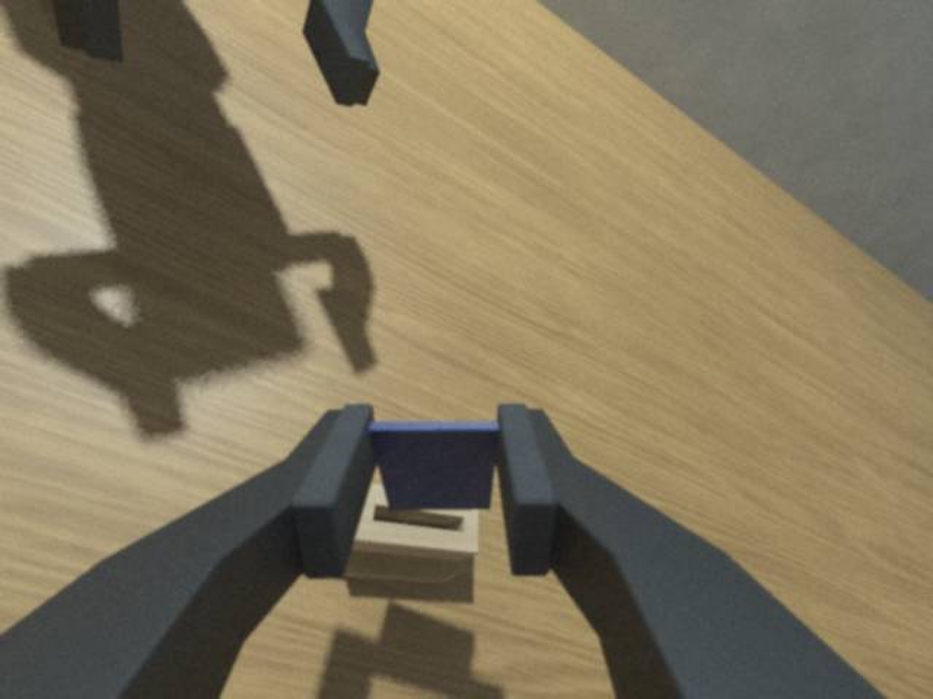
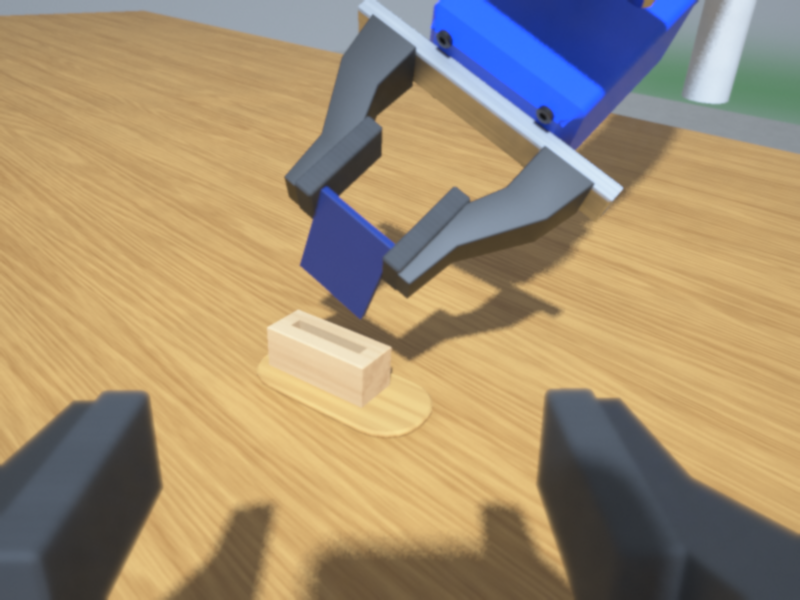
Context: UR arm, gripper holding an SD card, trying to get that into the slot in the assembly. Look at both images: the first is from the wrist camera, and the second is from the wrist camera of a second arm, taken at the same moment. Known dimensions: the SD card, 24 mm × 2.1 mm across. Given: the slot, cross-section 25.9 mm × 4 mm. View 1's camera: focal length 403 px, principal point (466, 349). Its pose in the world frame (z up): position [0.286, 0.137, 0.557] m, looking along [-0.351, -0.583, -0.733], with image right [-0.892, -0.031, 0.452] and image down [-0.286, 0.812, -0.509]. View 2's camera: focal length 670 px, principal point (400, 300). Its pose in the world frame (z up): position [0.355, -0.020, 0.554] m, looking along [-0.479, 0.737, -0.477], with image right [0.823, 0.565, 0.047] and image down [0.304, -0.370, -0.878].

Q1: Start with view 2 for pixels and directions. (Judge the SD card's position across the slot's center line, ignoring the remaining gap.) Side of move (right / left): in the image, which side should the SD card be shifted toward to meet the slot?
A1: Left
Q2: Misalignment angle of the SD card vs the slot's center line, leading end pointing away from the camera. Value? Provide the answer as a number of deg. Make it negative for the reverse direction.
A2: 26
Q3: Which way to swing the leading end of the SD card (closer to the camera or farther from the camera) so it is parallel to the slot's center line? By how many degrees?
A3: closer, 26°
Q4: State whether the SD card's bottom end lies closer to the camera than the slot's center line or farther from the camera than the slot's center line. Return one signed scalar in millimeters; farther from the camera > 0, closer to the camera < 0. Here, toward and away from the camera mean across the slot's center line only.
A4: -0.5
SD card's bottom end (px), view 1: (440, 506)
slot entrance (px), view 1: (420, 518)
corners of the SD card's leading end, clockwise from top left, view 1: (390, 502), (489, 501), (490, 510), (389, 511)
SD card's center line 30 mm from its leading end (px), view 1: (434, 431)
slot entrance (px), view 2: (328, 336)
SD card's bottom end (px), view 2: (331, 290)
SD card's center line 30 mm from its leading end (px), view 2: (356, 222)
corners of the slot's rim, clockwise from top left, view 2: (290, 325), (299, 319), (367, 348), (359, 354)
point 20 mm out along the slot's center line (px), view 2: (327, 276)
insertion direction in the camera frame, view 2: [-0.05, 0.88, 0.48]
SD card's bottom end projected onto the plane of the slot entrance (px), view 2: (331, 337)
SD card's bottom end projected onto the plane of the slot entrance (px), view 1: (416, 519)
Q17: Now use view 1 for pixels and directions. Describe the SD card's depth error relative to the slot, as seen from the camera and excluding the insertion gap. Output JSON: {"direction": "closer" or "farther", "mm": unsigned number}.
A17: {"direction": "closer", "mm": 1.2}
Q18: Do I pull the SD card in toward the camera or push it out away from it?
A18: Push it out away from the camera, 1.2 mm.
